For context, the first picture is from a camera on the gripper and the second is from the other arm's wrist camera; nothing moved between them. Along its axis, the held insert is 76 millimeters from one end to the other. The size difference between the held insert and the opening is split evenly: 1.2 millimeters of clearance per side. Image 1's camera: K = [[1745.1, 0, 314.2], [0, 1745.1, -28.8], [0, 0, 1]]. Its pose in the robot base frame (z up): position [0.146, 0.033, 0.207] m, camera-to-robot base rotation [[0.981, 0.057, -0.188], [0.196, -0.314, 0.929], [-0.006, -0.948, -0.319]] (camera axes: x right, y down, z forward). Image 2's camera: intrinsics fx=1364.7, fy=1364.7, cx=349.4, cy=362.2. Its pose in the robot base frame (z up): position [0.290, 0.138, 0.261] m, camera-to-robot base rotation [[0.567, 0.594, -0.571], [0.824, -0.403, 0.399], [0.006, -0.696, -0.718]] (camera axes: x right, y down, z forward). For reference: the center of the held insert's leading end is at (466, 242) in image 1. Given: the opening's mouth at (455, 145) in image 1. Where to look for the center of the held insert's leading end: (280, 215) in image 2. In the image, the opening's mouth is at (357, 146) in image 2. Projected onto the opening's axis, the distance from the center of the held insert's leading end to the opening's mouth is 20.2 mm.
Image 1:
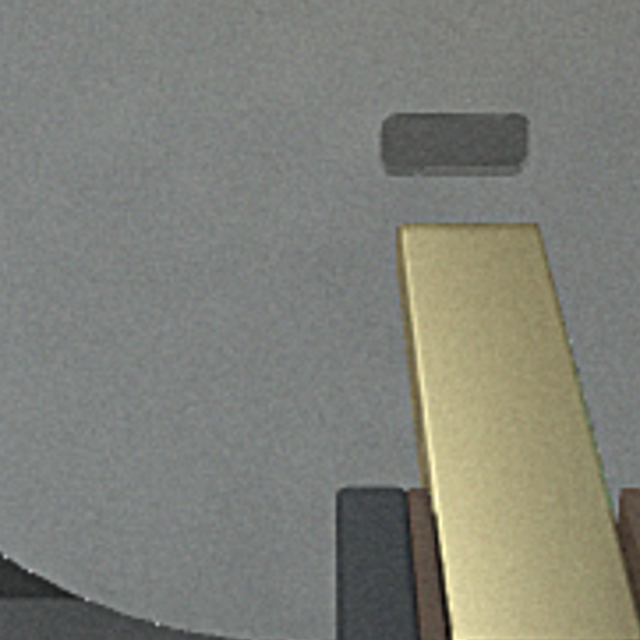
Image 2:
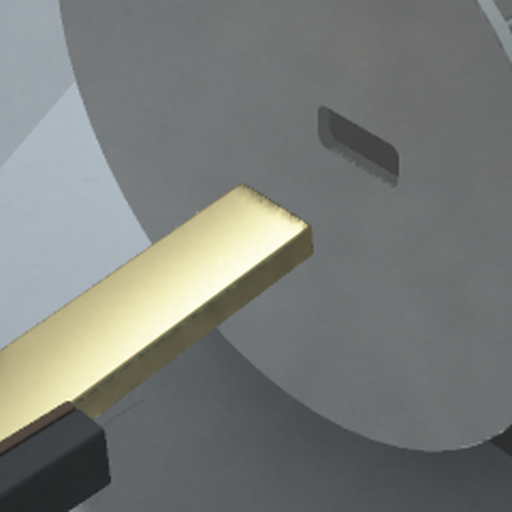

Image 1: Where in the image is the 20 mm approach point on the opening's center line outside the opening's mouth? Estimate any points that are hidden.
(467, 208)
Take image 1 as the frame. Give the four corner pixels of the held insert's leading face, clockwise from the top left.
(404, 226), (530, 225), (528, 258), (403, 259)
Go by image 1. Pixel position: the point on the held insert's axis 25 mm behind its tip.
(487, 353)
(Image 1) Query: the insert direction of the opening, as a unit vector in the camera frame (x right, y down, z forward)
[0.00, -0.32, 0.95]
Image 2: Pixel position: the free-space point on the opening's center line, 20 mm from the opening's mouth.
(280, 194)
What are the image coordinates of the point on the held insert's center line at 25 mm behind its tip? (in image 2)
(179, 288)
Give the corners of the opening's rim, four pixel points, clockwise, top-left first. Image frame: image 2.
(317, 101), (399, 149), (397, 191), (318, 143)
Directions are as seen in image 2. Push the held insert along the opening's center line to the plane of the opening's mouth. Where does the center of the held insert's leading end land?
(357, 166)
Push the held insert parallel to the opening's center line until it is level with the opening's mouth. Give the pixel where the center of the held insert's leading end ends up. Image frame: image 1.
(454, 175)
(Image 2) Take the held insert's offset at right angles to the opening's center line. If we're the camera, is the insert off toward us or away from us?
away from us
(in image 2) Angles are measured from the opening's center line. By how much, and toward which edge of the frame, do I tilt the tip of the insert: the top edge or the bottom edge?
3° toward the bottom edge
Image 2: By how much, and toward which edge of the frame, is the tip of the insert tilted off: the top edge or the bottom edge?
3° toward the top edge
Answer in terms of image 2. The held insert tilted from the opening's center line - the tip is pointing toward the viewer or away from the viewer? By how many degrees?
2° toward
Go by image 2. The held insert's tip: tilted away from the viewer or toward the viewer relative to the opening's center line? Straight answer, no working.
toward
